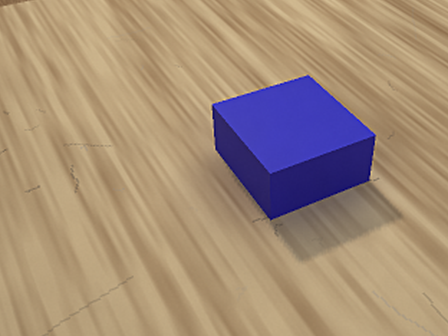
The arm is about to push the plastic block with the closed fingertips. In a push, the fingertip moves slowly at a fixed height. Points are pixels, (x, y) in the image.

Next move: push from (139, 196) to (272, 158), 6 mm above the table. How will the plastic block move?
It slides along with almost no turn.
